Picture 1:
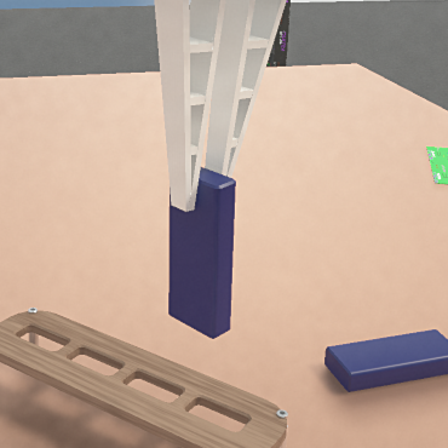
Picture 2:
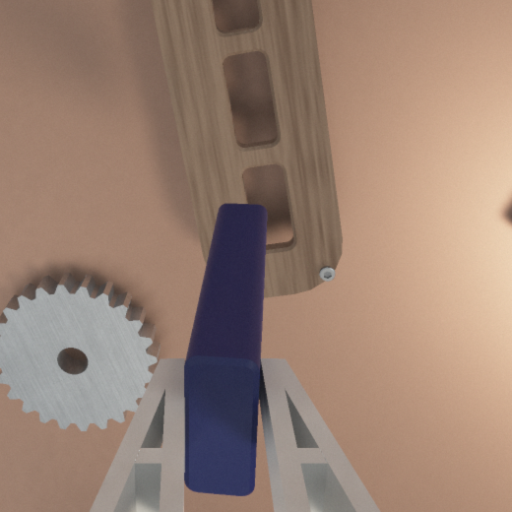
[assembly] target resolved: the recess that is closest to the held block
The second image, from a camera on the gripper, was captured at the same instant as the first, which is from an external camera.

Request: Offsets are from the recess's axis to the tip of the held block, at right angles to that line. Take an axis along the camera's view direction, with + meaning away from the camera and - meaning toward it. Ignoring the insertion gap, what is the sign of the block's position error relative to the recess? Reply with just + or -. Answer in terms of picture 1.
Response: -
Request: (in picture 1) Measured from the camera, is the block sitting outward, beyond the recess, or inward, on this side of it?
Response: Inward
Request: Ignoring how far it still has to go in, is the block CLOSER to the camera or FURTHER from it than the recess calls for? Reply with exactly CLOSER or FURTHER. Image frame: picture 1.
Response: CLOSER
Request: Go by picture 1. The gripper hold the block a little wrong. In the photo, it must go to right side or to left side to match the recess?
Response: Right side
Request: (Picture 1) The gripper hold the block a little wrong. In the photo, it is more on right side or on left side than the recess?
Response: Left side
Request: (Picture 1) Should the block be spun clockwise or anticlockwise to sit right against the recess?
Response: anticlockwise
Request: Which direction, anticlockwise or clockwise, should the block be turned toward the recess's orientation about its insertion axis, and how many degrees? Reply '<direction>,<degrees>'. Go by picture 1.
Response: anticlockwise,11
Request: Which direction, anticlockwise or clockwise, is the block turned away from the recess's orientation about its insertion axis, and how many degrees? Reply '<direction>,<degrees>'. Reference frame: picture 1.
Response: clockwise,11
